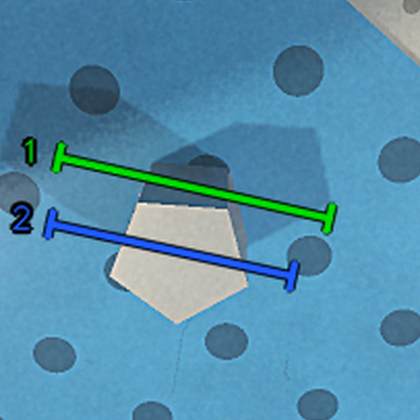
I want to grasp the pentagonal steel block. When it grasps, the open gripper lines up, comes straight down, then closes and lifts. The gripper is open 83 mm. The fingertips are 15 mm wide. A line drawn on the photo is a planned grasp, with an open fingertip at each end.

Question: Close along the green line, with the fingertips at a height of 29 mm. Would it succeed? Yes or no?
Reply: Yes
